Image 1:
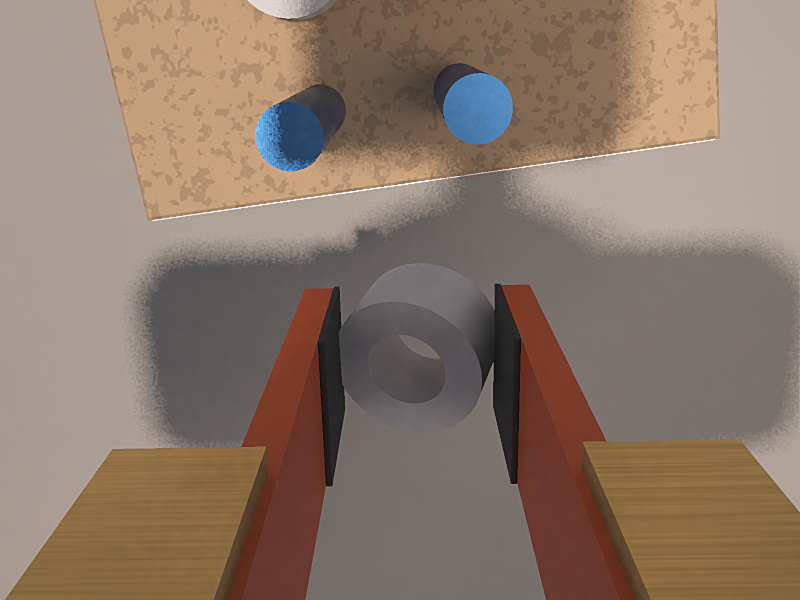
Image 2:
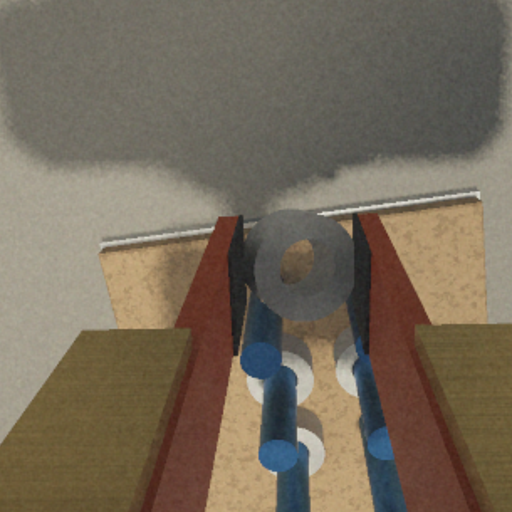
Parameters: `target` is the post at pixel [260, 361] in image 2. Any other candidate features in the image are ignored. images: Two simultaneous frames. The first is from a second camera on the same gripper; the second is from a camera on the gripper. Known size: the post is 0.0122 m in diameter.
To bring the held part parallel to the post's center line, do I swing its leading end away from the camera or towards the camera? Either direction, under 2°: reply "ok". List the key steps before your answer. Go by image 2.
Leading end at x=289, y=258
10 mm back along its center line: x=302, y=265
If it were straight, that would be at x=289, y=273
The difference has a component of 8.5 px towards the camera
At about 3.94 px/mm, that's 8.5 / 3.94 = 2.2 mm
Its back end leans asin(2.2 / 10) = 13° that way, so its leading end points away from the camera
Answer: Towards
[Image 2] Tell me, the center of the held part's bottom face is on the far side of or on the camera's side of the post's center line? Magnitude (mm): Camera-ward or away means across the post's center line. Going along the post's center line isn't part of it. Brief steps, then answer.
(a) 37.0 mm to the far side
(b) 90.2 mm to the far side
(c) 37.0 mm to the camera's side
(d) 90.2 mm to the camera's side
Leading end at x=289, y=258, post at x=260, y=361
Gap along the axis ≈ 11.5 mm
Pushed straight on, it lands at x=289, y=242
Its miss has a component of 119.4 px towards the camera
Scale that way ≈ 3.23 px/mm
Offset = 119.4 / 3.23 = 37.0 mm
Answer: c
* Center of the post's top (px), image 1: x=477, y=109
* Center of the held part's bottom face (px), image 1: x=430, y=326
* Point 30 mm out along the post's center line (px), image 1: x=495, y=127
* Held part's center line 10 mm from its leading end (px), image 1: x=413, y=356
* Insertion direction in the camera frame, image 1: [0.01, -0.31, 0.95]
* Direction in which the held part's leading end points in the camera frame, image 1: [0.31, -0.48, 0.82]
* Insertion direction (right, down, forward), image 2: [0.01, -0.31, 0.95]
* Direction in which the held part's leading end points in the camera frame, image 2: [-0.29, -0.10, 0.95]
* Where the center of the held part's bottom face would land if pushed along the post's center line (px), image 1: x=428, y=306
